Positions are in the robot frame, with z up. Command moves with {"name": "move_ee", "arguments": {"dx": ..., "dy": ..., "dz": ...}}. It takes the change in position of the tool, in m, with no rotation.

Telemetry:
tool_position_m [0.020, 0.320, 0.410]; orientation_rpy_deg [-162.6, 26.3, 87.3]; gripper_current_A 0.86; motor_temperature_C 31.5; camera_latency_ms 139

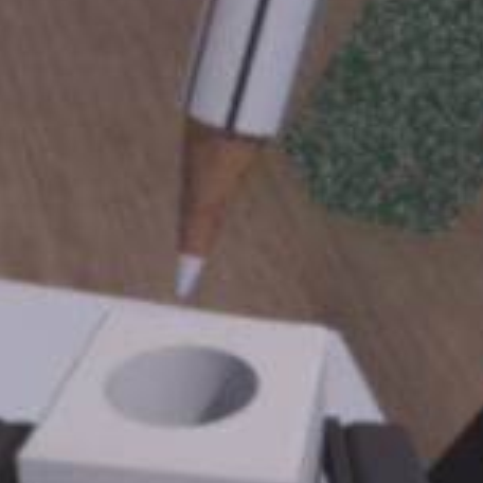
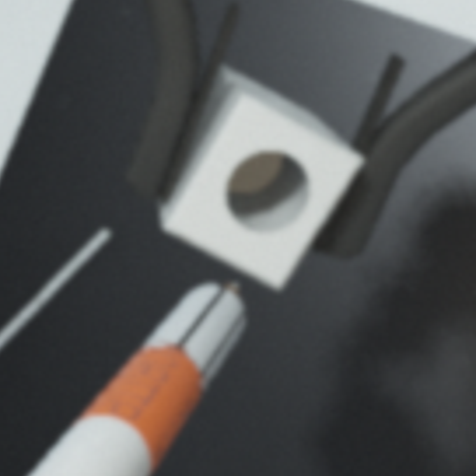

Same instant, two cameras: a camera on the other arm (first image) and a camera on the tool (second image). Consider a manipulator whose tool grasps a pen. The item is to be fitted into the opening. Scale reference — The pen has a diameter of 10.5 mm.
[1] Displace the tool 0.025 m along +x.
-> {"name": "move_ee", "arguments": {"dx": 0.025, "dy": 0.000, "dz": 0.000}}
